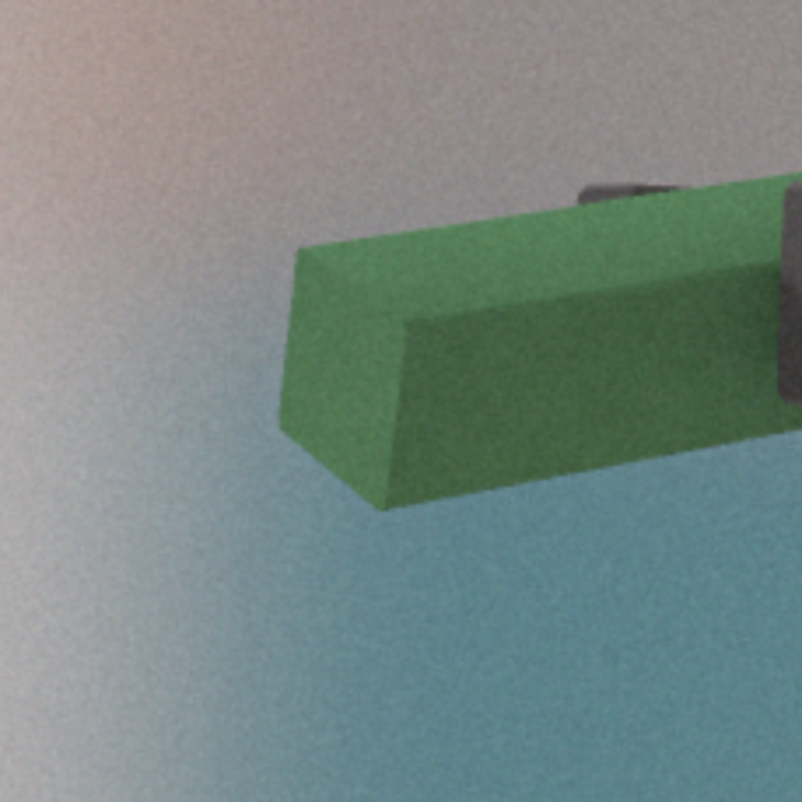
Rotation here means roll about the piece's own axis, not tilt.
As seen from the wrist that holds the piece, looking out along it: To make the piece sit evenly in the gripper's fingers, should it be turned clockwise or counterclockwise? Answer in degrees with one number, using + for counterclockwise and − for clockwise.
-23

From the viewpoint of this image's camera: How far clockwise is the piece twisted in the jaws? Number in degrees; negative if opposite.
23

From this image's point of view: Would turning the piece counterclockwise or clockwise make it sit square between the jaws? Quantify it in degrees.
23° counterclockwise

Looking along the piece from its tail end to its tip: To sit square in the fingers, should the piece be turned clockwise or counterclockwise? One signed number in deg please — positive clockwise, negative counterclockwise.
23
